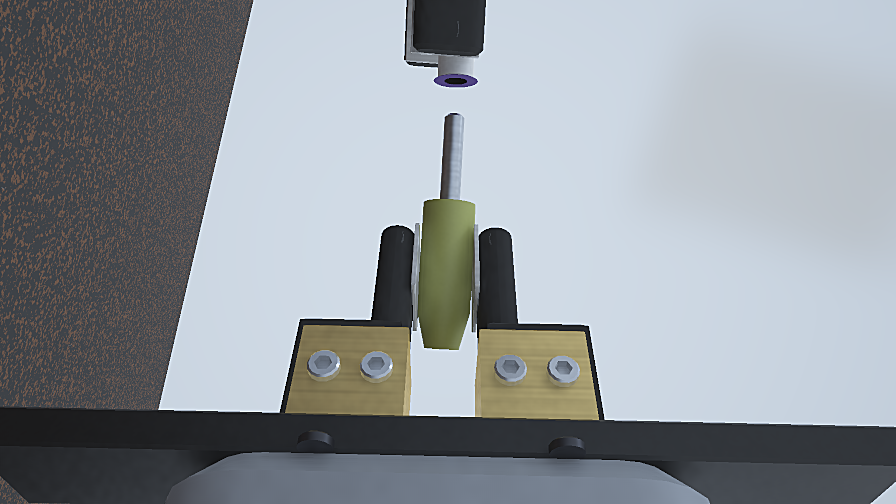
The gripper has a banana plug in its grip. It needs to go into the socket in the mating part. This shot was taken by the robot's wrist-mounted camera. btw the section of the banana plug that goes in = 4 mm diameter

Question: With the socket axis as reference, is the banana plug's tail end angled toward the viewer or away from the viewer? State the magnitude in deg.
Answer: Toward, 4.2°

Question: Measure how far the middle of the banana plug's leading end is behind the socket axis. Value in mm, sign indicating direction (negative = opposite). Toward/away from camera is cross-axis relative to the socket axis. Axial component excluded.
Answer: -2.5

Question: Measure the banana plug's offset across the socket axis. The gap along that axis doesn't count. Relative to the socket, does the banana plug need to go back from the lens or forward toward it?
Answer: Back from the lens, 2.5 mm.

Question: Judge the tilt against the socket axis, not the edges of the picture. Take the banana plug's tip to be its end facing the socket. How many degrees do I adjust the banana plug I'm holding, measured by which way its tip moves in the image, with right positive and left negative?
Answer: -1.9°

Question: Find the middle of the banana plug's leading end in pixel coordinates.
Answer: (454,115)

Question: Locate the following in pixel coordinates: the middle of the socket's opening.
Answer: (455,81)

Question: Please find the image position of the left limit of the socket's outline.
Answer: (444,80)

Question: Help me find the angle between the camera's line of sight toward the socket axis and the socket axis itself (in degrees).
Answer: 73.1°

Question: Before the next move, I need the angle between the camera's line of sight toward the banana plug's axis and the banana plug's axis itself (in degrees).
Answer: 71.7°

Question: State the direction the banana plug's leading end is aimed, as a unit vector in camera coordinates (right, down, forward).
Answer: [0.06, -0.99, 0.11]

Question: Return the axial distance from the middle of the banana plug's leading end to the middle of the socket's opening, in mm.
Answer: 7.6 mm

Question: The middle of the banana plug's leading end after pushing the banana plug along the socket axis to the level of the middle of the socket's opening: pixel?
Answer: (455,77)

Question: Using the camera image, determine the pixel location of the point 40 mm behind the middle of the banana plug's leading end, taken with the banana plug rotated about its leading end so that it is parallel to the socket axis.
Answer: (450,316)

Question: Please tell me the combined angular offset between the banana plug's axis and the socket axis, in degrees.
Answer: 4.6°
